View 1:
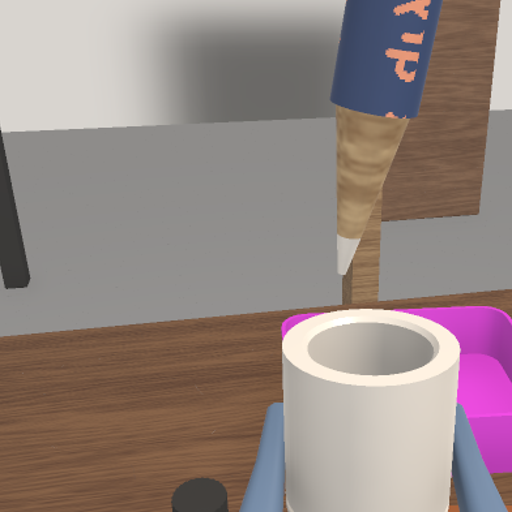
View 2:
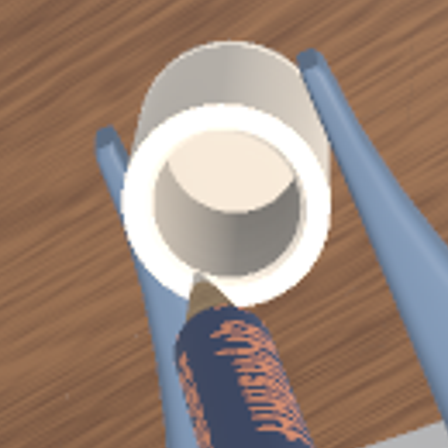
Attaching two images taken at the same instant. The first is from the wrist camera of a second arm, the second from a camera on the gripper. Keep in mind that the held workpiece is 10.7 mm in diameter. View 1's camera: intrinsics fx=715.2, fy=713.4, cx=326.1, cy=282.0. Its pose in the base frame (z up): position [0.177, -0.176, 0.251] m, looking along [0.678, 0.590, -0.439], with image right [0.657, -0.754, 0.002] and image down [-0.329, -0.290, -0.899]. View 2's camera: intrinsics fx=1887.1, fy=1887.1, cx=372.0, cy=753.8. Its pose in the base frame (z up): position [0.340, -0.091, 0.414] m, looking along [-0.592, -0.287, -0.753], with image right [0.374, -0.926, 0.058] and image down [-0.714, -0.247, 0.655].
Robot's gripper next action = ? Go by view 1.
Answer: Swing the held workpiece's rear end 10° left and 3° to the far side, pivoting on its leading end. Shift the held workpiece 4.0 mm right and 2.8 mm to the far side. Then slide it straight in.
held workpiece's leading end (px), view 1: (341, 273)
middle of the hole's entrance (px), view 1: (370, 343)
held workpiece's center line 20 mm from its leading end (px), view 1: (370, 123)
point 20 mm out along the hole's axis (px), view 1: (373, 205)
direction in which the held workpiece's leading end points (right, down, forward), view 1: [-0.17, 0.90, 0.40]
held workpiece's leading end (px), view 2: (197, 276)
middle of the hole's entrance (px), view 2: (226, 209)
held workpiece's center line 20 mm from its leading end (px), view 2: (221, 345)
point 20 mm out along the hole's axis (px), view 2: (219, 272)
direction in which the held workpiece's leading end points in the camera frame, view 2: [-0.20, -0.57, 0.79]
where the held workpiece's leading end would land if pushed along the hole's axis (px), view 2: (202, 240)
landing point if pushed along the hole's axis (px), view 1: (341, 351)
